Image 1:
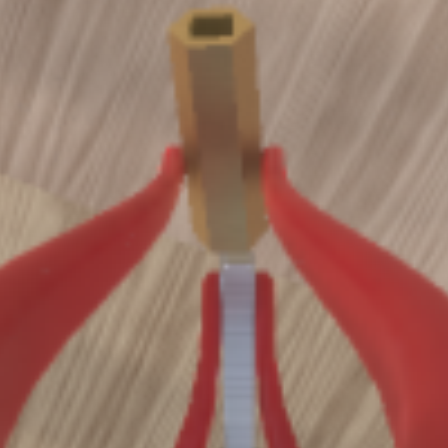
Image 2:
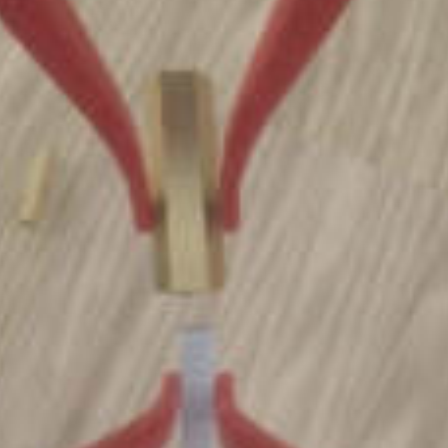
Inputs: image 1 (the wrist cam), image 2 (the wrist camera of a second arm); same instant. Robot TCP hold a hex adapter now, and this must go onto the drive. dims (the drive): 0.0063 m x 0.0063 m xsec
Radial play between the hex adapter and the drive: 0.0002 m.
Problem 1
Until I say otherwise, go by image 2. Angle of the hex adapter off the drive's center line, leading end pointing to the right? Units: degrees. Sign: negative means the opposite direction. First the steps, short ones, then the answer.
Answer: Leading end at (191, 292)
30 mm back along its center line: (181, 138)
If it were straight, that would be at (191, 137)
The difference has a component of 10.0 px to the left
At about 5.18 px/mm, that's 10.0 / 5.18 = 1.9 mm
Its back end leans asin(1.9 / 30) = 4° that way, so its leading end points to the right
Final answer: 4
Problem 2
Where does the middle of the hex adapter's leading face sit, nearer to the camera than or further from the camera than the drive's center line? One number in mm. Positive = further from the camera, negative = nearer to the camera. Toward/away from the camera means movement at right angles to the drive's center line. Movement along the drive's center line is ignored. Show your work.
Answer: Image 2: leading end at (191, 292), drive at (197, 324)
Image 1: leading end at (230, 231), drive at (237, 258)
Let g be the gap along the axis, d the offset away from image 2's camera, and s the offset to the right in image 2
s ≈ -1.2 mm
In image 2 it looks 6.1 mm out along the axis: 1.0 g - 0.02 d = 6.1
In image 1 it looks 4.7 mm out along the axis: 0.73 g + 0.68 d + 0.01 s = 4.7
Solving: g = 6.1 mm, d = 0.4 mm
Final answer: 0.4
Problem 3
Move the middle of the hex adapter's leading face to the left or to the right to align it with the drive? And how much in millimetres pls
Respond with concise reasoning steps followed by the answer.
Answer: Leading end at (191, 292), drive at (197, 324)
Gap along the axis ≈ 6.1 mm
Pushed straight on, it lands at (191, 324)
Its miss has a component of 6.5 px to the left
Scale that way ≈ 5.29 px/mm
Offset = 6.5 / 5.29 = 1.2 mm
Final answer: 1.2 mm right
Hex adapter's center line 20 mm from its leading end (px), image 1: (221, 141)
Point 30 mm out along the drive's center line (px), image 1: (236, 123)
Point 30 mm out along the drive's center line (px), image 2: (198, 168)
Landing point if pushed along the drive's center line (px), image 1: (230, 256)
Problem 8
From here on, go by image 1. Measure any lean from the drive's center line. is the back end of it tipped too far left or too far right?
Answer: left
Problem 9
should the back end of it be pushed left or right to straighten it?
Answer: right
